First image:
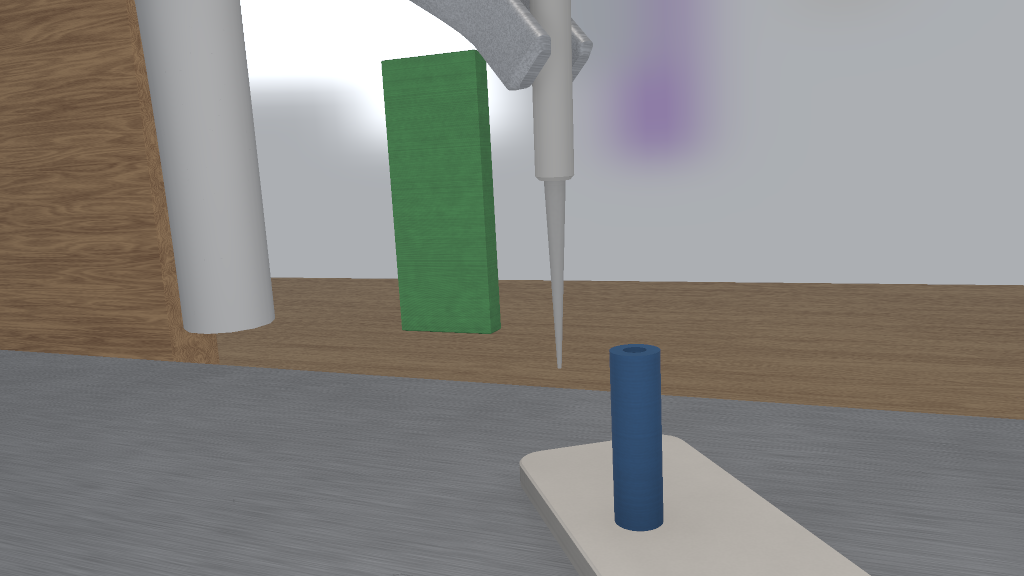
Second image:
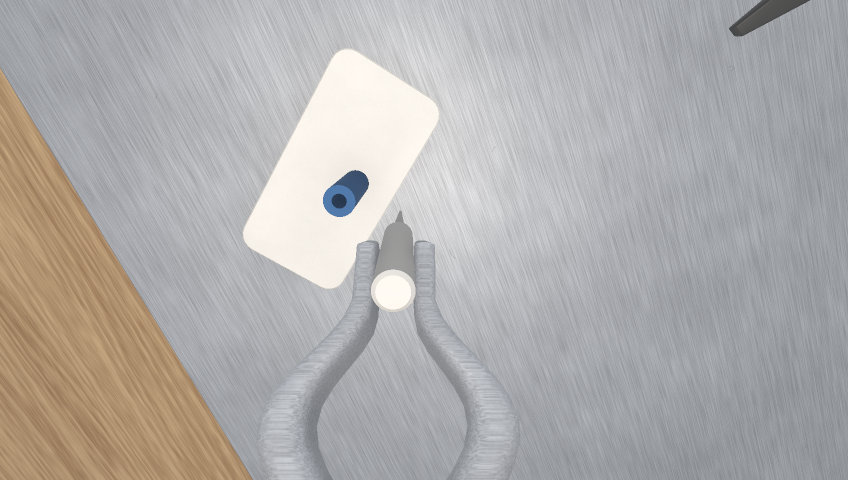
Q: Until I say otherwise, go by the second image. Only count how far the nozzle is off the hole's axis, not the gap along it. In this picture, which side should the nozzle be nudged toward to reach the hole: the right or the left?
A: It should be nudged toward the left.
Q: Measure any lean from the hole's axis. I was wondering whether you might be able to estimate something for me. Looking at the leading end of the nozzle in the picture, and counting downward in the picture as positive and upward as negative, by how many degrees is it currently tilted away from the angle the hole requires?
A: +3°
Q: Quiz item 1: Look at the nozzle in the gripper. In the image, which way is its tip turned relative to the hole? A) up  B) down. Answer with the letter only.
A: B
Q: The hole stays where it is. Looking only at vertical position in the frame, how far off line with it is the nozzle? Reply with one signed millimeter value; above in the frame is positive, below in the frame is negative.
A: -4.9 mm
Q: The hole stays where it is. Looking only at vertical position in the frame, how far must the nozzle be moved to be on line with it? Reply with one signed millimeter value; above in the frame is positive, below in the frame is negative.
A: +4.9 mm
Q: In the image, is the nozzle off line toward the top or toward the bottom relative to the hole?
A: Toward the bottom
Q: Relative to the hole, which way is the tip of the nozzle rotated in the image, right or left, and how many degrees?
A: Left, 2 degrees
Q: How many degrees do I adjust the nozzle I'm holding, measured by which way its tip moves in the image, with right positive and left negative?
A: 2°
